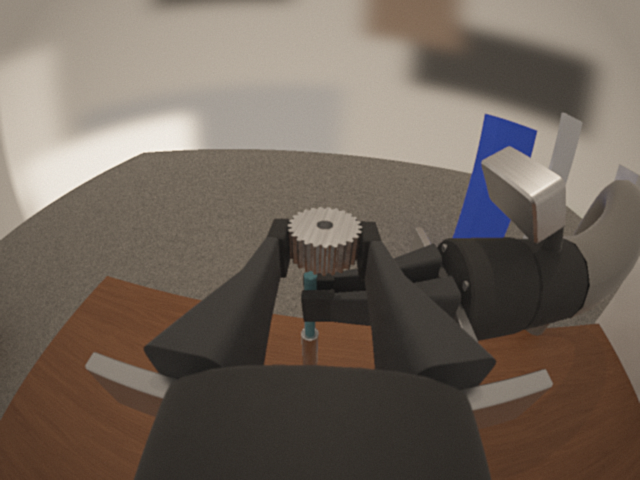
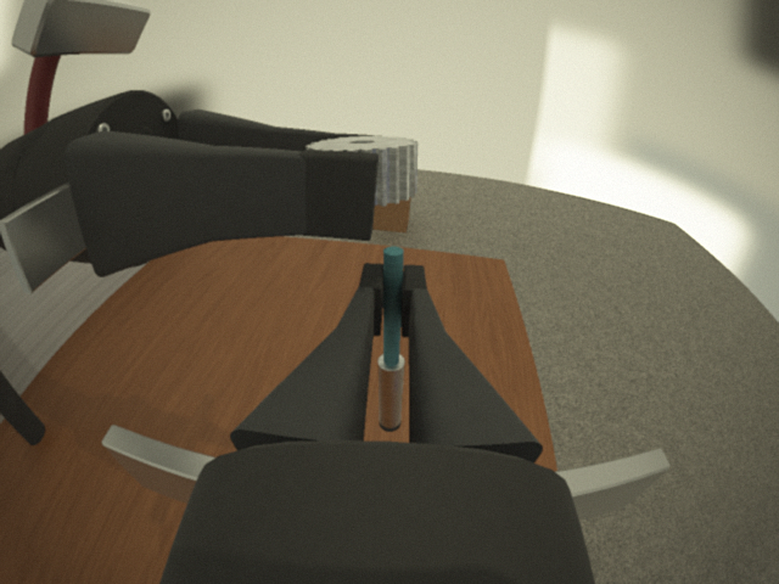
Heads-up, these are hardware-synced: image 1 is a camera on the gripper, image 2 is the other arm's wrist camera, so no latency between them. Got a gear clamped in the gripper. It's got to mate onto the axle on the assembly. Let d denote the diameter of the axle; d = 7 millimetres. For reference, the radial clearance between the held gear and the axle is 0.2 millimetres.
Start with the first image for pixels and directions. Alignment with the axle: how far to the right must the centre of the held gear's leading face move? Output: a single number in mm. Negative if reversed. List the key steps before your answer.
Leading end at (323, 252), axle at (310, 275)
Gap along the axis ≈ 23.2 mm
Pushed straight on, it lands at (322, 287)
Its miss has a component of 12.0 px to the right
Scale that way ≈ 1.9 px/mm
Offset = 12.0 / 1.9 = 6.3 mm
Answer: -6.3
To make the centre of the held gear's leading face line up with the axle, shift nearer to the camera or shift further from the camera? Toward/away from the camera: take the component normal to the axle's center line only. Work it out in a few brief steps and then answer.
The first image: leading end at (323, 252), axle at (310, 275)
The second image: leading end at (363, 190), axle at (393, 250)
Let g be the gap along the axis, d the offset away from the first image's camera, and s the offset to the right in the first image
s ≈ 6.3 mm
In the first image it looks 10.7 mm out along the axis: 0.74 g + 0.68 d - 0.02 s = 10.7
In the second image it looks -9.2 mm across the axis (right is positive): 1.0 d = -9.2
Solving: g = 23.1 mm, d = -9.2 mm
Answer: Further
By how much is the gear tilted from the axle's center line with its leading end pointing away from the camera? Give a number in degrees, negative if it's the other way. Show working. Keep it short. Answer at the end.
Leading end at (323, 252)
10 mm back along its center line: (324, 234)
If it were straight, that would be at (324, 233)
The difference has a component of 0.2 px nearer to the camera
At about 1.27 px/mm, that's 0.2 / 1.27 = 0.2 mm
Its tail end leans asin(0.2 / 10) = 1° that way, so its leading end points further from the camera
Answer: 1
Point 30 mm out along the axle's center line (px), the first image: (310, 228)
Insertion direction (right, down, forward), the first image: [-0.03, 0.82, 0.57]
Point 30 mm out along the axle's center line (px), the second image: (395, 164)
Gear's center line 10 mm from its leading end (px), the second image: (362, 158)
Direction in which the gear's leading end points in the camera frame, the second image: [0.01, 0.83, 0.56]
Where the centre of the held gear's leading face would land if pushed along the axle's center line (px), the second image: (365, 259)
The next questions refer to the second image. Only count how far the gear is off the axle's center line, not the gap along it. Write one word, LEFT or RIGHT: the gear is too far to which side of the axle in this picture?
LEFT
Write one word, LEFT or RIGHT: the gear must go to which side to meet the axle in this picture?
RIGHT
